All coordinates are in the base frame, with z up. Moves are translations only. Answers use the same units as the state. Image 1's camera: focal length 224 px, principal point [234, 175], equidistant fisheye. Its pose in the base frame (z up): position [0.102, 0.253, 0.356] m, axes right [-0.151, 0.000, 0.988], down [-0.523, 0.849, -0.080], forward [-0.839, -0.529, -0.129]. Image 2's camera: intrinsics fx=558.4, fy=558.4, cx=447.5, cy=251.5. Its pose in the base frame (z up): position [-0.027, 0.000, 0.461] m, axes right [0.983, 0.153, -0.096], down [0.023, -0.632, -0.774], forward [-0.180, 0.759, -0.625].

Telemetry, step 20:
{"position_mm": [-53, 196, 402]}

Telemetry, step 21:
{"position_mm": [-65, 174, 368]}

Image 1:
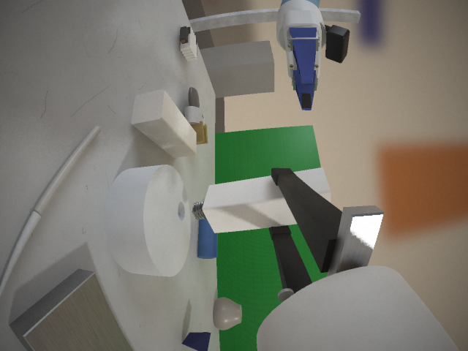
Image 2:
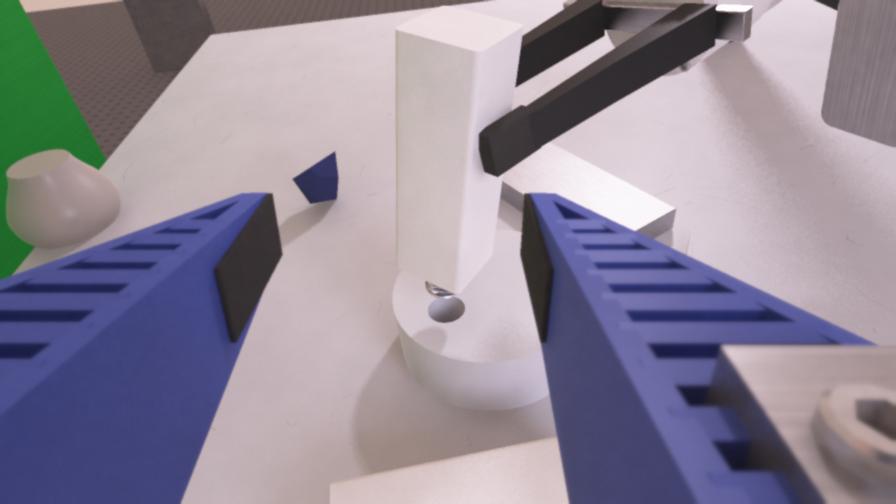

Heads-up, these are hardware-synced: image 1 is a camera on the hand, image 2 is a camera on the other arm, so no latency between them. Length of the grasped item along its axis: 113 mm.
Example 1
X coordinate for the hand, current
-65

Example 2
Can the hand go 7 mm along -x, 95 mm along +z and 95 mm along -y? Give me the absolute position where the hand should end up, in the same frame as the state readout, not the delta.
[-72, 79, 463]

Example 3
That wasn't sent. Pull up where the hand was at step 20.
[-53, 196, 402]

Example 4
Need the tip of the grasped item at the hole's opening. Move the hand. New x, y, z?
[-65, 174, 355]
